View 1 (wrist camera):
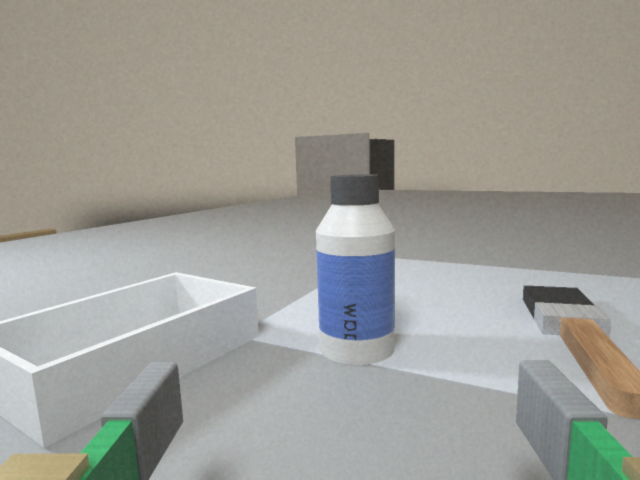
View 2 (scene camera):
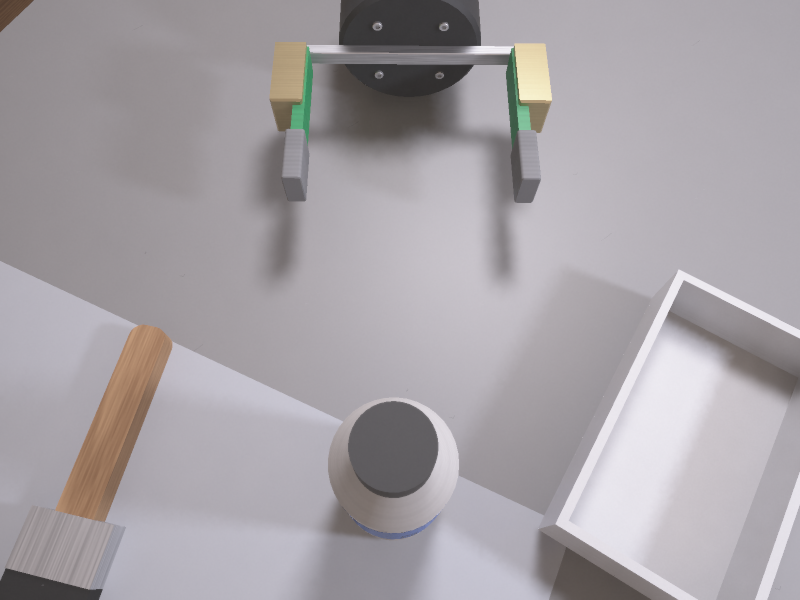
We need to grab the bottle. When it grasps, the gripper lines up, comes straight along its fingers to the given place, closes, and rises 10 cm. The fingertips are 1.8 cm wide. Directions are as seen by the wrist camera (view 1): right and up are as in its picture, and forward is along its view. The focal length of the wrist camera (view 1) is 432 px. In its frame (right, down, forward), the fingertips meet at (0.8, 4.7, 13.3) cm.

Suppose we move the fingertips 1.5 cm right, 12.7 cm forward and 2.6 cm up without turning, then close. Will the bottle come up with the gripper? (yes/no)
yes
